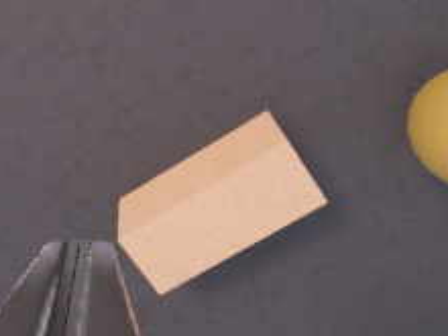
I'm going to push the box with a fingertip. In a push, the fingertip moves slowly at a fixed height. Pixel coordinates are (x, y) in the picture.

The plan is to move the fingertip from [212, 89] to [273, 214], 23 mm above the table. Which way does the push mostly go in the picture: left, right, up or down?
down

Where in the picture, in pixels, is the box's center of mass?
[215, 200]

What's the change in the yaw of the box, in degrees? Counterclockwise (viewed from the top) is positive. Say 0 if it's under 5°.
-45
